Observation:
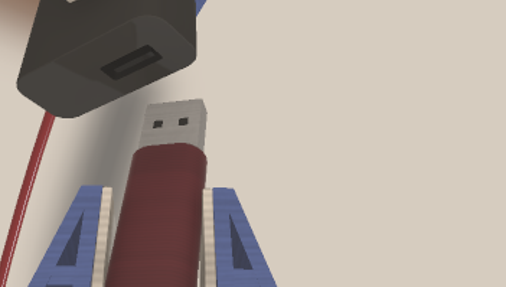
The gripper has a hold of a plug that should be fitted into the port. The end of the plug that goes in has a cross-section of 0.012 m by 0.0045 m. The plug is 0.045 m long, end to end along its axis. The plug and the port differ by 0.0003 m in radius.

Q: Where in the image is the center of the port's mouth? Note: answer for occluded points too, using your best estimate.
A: [131, 63]

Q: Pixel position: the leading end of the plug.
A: [177, 108]

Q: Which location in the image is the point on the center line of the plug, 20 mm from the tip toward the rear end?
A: [163, 196]

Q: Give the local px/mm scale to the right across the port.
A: 5.0

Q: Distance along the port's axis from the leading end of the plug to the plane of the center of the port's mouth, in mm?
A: 2 mm

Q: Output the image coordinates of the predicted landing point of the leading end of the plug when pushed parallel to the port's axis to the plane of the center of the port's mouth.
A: [177, 98]

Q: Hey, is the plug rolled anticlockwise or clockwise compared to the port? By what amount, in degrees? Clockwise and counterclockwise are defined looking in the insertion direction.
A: 20° clockwise

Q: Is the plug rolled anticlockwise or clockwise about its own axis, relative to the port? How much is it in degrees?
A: 20° clockwise

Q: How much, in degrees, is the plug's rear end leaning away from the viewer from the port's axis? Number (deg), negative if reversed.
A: -6

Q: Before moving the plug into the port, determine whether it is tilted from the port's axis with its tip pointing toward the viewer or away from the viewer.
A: Away

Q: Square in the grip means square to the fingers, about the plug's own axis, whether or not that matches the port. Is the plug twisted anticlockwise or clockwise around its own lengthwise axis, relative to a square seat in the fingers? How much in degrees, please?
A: 18° anticlockwise

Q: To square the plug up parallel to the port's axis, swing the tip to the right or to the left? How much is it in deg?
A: 7° left

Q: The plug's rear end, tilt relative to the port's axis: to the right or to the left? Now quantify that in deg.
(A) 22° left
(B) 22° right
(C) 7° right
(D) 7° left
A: D

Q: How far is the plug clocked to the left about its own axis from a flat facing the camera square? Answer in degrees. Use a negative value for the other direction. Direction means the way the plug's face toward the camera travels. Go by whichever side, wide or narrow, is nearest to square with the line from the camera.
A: 22

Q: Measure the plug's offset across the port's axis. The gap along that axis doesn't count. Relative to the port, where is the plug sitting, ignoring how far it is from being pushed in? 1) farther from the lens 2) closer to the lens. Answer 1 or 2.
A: 1

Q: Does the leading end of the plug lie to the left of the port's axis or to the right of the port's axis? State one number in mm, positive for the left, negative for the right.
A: -10

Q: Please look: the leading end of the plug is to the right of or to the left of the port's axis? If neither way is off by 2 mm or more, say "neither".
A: Right
